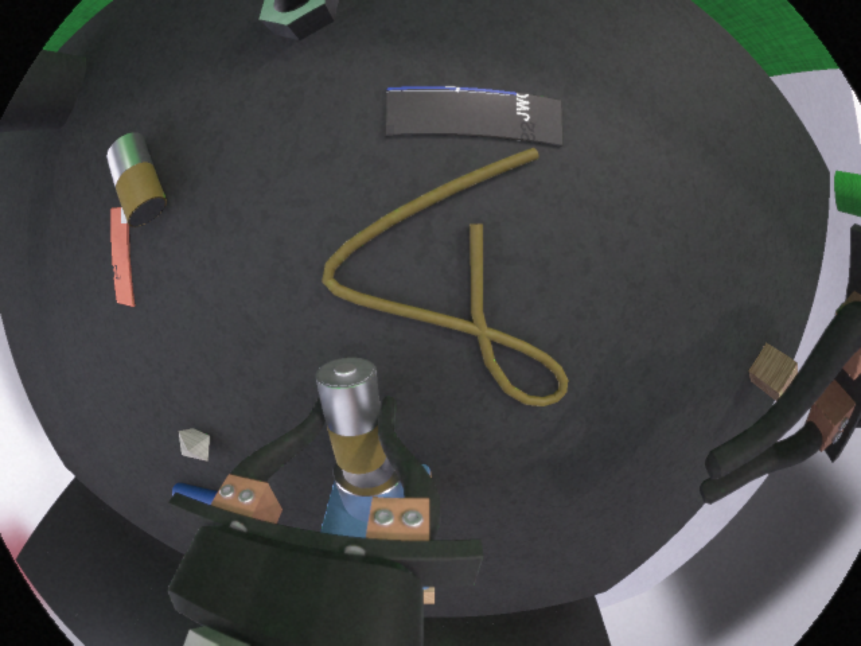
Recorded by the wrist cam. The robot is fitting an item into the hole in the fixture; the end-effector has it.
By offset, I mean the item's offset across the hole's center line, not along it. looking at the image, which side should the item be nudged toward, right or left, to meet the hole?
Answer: right

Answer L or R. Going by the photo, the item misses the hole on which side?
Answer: L

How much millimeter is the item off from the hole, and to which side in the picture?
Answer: 2.2 mm to the left

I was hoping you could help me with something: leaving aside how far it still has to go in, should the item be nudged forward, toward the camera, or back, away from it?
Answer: forward

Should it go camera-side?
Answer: Yes.
